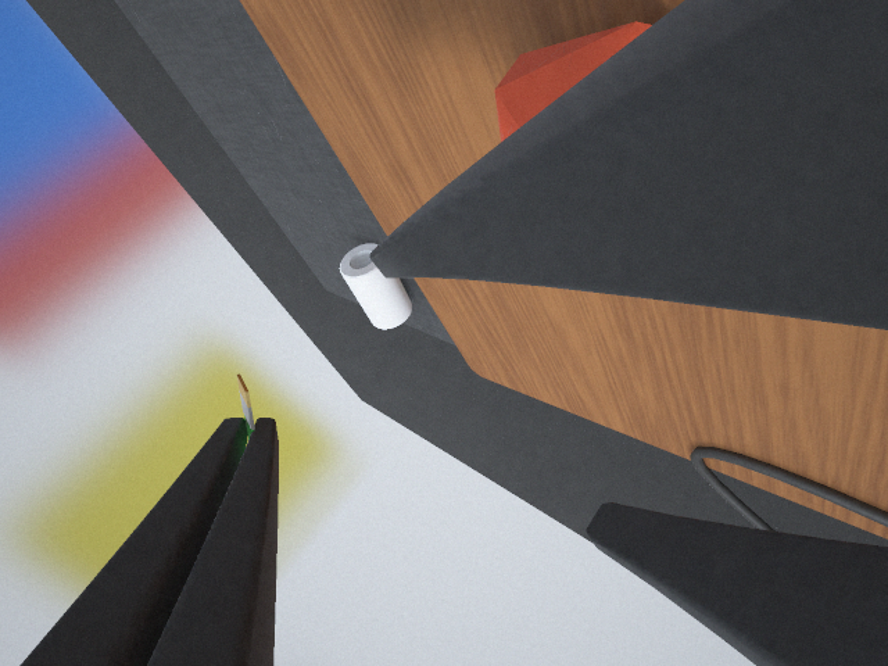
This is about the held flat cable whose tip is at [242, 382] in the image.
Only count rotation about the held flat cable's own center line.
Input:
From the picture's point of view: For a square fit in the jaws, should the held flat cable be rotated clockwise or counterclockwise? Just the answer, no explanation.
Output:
clockwise
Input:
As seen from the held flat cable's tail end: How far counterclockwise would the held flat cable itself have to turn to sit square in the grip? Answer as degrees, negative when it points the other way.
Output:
28
